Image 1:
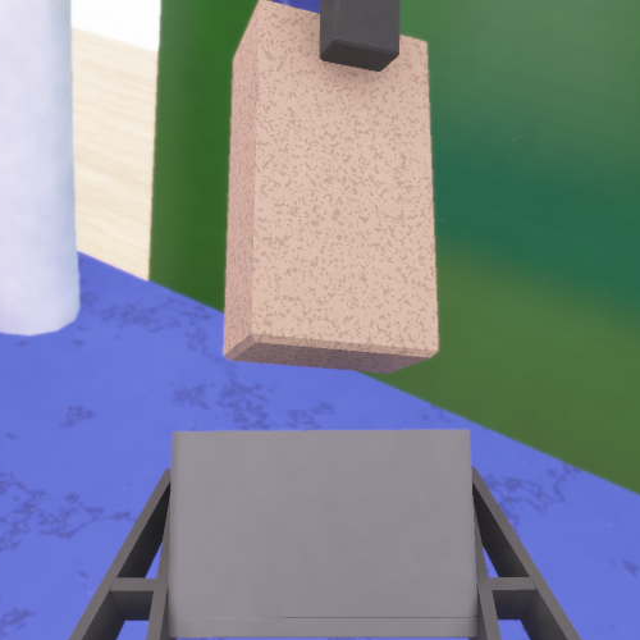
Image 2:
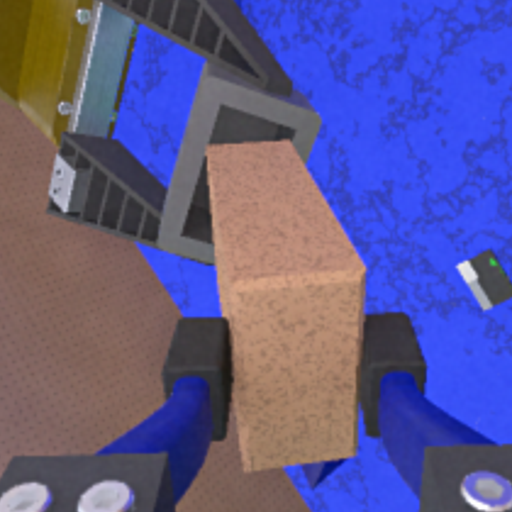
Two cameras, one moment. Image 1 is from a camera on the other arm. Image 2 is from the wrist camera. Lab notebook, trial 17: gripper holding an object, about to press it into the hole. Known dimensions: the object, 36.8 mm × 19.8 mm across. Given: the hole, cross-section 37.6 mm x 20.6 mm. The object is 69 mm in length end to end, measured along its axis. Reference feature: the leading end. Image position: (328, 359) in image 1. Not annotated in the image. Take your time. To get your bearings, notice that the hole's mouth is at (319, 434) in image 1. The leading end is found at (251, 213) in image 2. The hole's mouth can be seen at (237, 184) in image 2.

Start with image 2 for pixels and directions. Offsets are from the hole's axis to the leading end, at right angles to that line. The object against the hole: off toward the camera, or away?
away
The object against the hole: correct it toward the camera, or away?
toward the camera
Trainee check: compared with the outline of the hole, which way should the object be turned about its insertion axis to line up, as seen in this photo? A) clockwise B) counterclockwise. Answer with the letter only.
A
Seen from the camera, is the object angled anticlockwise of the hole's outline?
Yes
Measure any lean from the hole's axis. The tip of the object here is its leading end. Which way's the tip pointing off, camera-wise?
Toward the camera.
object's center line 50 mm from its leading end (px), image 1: (328, 125)
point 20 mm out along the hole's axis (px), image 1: (318, 327)
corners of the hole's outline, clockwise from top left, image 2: (220, 103), (296, 129), (251, 255), (180, 235)
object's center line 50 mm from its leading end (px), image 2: (282, 318)
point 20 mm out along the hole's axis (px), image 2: (240, 210)
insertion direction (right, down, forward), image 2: [-0.13, -0.46, 0.88]
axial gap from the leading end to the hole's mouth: 14.5 mm
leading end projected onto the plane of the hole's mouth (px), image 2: (248, 194)
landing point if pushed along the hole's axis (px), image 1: (329, 435)
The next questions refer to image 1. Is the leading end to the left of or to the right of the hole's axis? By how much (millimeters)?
right, 1.9 mm
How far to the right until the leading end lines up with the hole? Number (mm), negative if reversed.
-1.9
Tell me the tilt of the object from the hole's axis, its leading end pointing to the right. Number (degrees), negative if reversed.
-1
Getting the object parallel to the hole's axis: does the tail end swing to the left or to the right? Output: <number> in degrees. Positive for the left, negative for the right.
1
